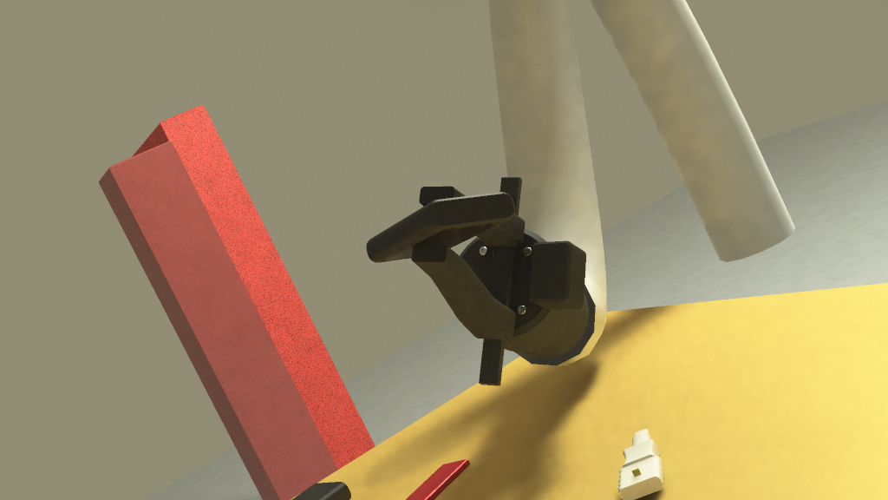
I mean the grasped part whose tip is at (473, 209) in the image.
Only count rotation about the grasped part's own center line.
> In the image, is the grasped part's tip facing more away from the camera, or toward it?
toward
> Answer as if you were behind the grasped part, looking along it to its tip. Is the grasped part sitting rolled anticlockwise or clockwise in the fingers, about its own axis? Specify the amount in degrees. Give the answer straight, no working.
clockwise, 20°
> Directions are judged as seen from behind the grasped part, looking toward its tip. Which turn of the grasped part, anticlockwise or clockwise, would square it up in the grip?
anticlockwise
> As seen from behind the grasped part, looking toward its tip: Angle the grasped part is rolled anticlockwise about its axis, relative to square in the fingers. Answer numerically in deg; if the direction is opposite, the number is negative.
-20
